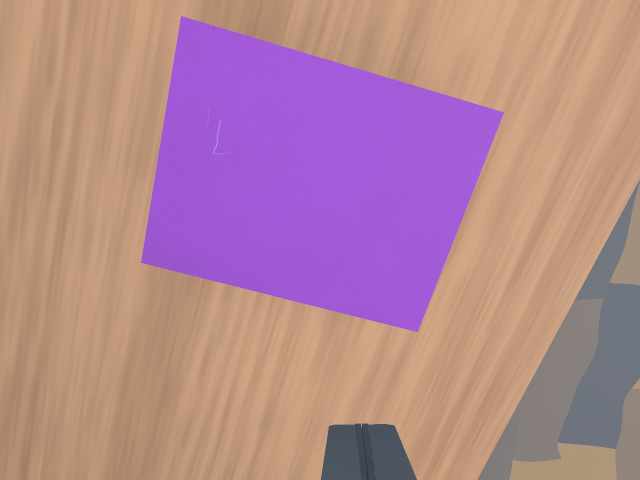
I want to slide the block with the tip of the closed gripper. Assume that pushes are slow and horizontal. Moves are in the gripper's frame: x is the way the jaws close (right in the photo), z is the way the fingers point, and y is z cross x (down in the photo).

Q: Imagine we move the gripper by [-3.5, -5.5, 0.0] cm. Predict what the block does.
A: It slides, and turns clockwise by about 20° (seen from above).

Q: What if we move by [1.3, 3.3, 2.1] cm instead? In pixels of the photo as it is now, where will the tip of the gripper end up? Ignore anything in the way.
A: [391, 467]

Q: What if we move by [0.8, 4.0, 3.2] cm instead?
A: [372, 456]

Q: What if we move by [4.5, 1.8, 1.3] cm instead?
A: [499, 448]

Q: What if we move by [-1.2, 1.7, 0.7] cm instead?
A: [318, 461]

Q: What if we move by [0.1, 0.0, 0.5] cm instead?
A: [362, 419]

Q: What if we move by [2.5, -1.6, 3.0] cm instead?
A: [431, 326]

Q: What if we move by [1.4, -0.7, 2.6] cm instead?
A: [397, 356]
